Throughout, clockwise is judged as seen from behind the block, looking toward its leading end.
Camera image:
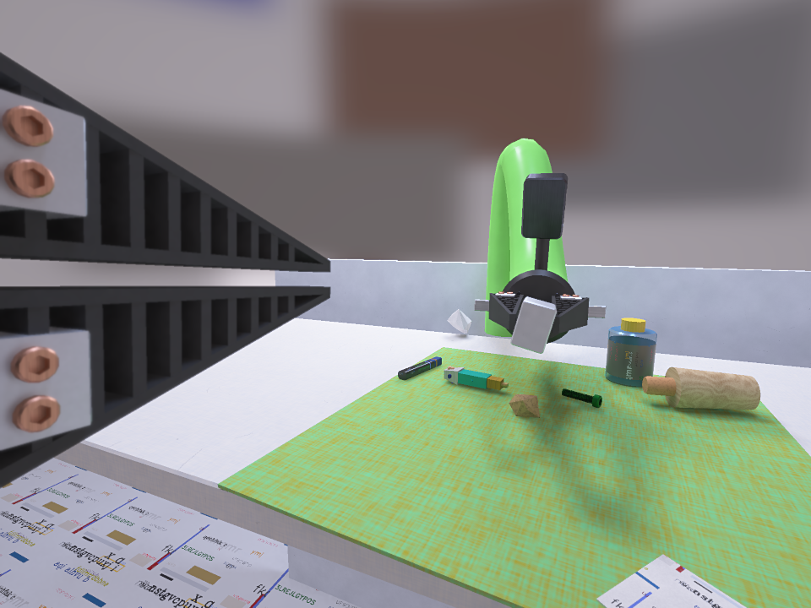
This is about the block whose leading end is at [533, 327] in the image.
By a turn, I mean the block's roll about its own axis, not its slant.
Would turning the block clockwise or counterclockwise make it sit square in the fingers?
Clockwise
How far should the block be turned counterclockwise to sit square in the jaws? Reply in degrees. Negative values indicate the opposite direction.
-14
